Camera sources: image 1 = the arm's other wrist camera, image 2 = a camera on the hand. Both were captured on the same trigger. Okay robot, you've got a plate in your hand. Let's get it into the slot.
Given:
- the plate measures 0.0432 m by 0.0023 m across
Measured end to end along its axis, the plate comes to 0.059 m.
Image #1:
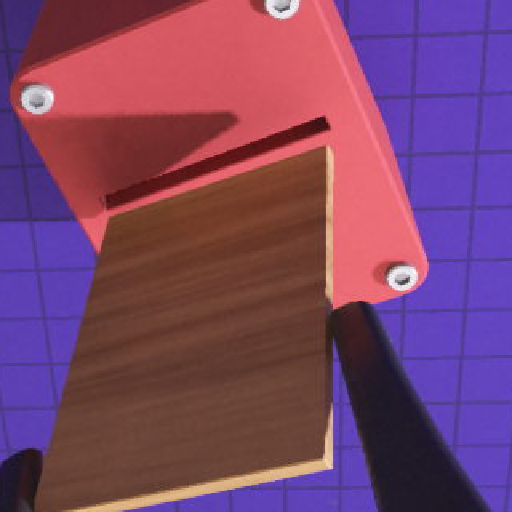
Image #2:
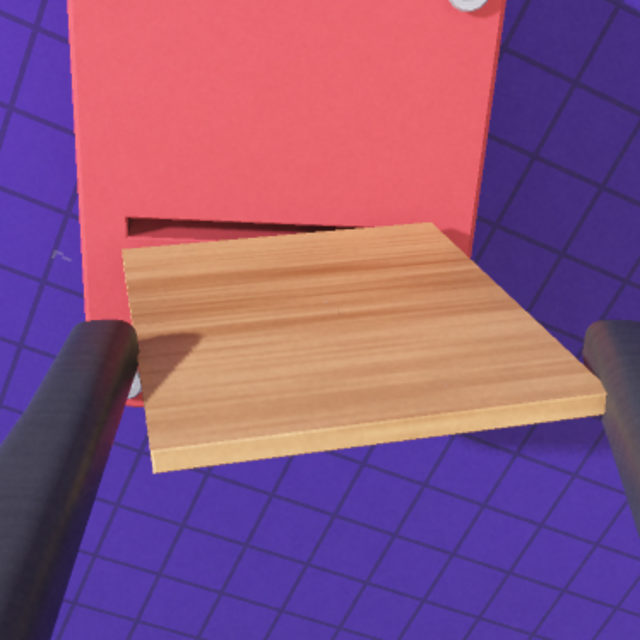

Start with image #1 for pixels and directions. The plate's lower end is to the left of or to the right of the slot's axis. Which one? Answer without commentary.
right
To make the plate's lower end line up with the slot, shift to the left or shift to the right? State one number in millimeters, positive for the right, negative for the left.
-0.7
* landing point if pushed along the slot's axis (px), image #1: (216, 168)
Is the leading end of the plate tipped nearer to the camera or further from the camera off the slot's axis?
nearer
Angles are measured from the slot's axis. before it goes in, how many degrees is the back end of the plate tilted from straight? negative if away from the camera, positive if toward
-9°
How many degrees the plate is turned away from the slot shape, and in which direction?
4° counterclockwise
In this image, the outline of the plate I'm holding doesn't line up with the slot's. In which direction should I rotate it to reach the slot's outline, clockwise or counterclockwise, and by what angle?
Clockwise, 4°.
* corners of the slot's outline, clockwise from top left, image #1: (99, 198), (324, 116), (330, 129), (106, 210)
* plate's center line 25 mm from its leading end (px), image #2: (317, 304)
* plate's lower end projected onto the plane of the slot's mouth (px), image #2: (280, 227)
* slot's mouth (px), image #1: (212, 164)
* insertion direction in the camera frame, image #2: [-0.08, -0.51, 0.86]
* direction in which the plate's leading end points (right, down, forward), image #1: [0.14, -0.56, 0.82]
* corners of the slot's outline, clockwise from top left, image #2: (127, 218), (433, 231), (431, 249), (127, 237)
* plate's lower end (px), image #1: (216, 186)
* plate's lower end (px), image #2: (281, 243)
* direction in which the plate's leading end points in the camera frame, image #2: [-0.24, -0.41, 0.88]
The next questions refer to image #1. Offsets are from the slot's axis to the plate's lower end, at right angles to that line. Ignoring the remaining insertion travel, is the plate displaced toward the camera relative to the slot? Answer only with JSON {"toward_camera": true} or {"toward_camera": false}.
{"toward_camera": false}
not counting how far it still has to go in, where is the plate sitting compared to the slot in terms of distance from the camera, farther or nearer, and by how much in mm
farther, 0.9 mm
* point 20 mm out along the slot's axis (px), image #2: (285, 294)
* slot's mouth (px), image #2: (282, 234)
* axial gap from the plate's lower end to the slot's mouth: 5.8 mm
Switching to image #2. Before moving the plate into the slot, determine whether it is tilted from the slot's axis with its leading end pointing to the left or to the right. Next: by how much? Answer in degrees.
9° left
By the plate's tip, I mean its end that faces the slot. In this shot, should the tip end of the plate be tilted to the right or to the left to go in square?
It should be tilted to the right.
